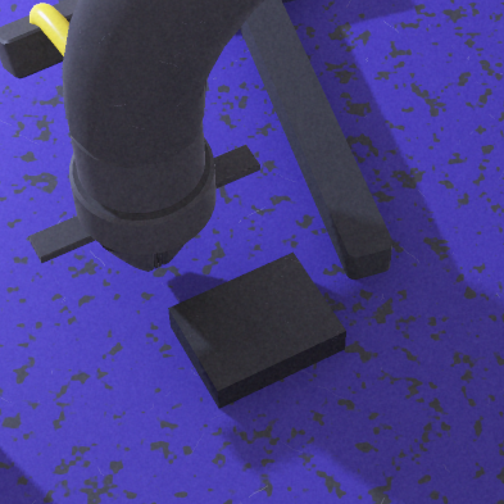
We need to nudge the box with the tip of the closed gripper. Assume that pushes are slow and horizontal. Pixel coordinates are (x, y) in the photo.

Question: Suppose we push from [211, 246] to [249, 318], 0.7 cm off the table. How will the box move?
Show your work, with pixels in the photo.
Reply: In the photo, it goes mostly down.
The center of mass is at [256, 328].
The push's line passes through the center of mass.
Pushing down, through the center of mass, slides it with almost no turn.
Answer: It slides along with almost no turn.
